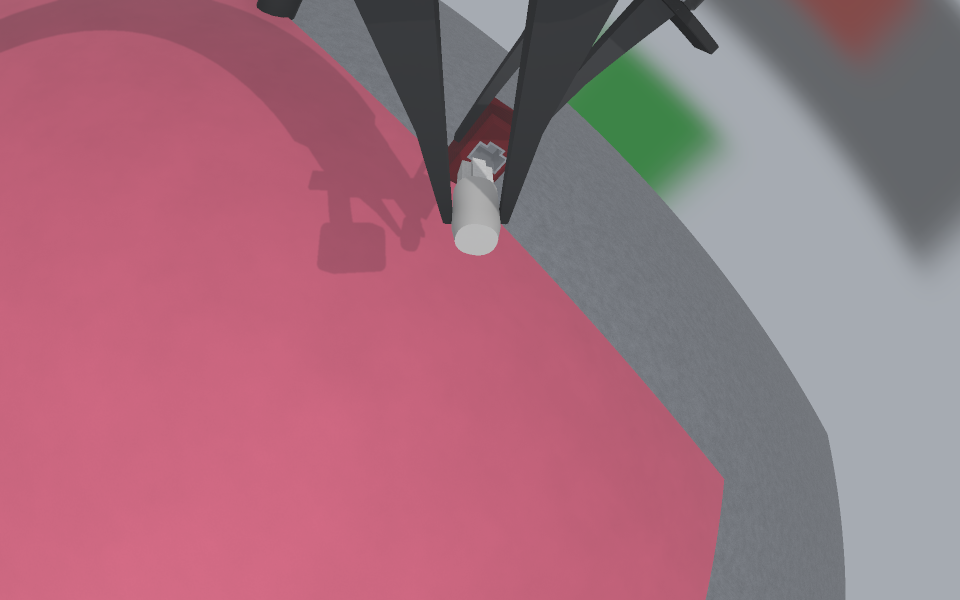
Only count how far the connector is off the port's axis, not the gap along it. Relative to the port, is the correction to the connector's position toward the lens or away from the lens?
Away from the lens
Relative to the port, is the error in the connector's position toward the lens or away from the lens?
Toward the lens
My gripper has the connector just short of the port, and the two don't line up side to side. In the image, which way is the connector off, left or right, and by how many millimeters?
Left, 5.2 mm
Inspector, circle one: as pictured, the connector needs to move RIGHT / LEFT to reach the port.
Right
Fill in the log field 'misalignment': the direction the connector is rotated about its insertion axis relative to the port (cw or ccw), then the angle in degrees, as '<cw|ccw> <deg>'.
ccw 18
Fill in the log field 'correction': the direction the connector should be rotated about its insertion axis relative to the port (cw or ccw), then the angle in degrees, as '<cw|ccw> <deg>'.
cw 18
